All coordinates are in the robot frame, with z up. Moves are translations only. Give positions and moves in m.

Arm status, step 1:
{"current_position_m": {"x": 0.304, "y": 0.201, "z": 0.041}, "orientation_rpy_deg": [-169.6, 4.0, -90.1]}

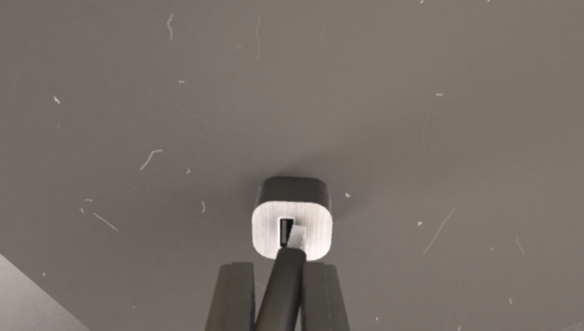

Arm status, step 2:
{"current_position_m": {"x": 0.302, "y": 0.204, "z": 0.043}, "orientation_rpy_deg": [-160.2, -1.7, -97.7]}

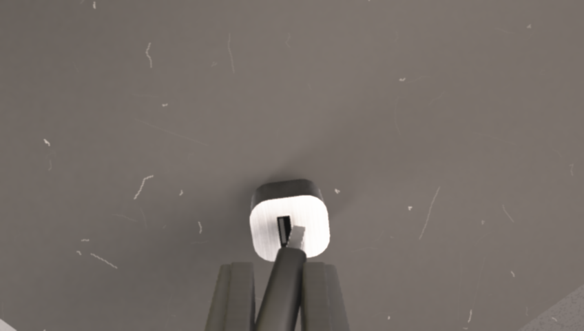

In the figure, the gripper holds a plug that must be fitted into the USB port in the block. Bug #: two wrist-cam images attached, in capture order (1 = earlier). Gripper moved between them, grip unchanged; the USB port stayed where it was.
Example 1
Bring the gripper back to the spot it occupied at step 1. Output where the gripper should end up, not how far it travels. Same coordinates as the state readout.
{"x": 0.304, "y": 0.201, "z": 0.041}
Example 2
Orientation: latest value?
[-160.2, -1.7, -97.7]
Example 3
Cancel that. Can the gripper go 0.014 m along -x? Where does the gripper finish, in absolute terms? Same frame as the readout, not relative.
{"x": 0.288, "y": 0.204, "z": 0.043}
